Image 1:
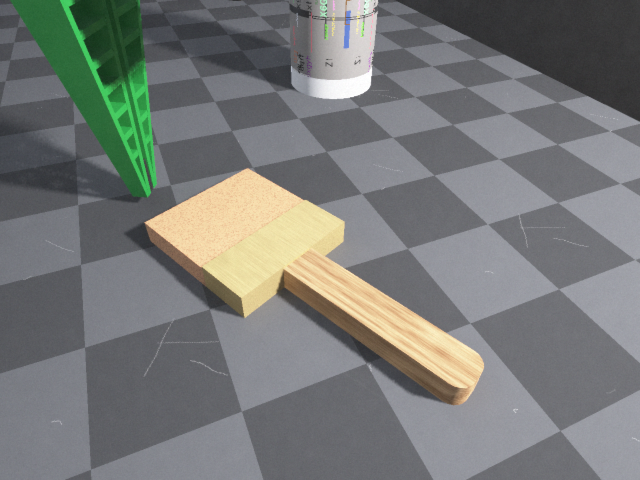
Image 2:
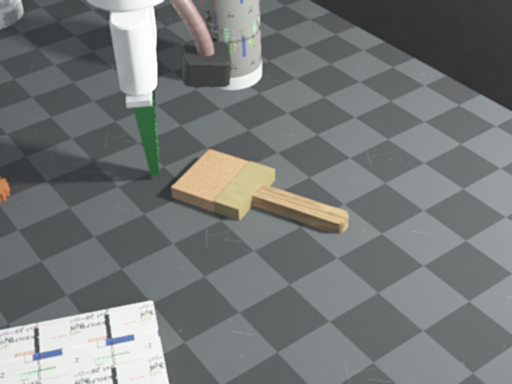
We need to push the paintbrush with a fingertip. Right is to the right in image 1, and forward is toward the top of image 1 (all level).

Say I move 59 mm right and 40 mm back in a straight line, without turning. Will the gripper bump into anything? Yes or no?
Yes
